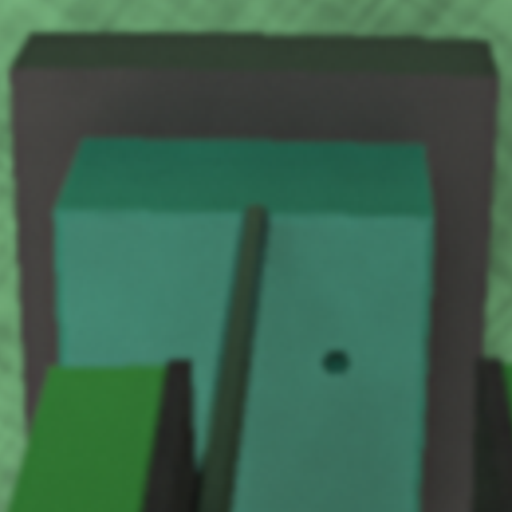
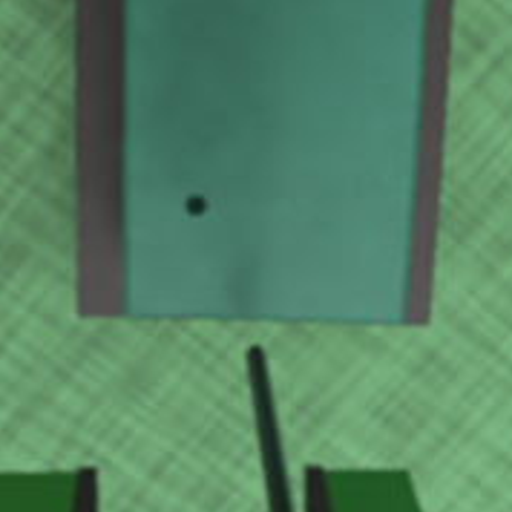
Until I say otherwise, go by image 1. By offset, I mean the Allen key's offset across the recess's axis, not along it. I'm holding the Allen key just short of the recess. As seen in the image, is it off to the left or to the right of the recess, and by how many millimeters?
To the left, 9 mm
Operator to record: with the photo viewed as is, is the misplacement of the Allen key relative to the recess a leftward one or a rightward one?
Leftward
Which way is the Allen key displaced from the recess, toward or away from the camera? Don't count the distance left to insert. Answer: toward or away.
toward
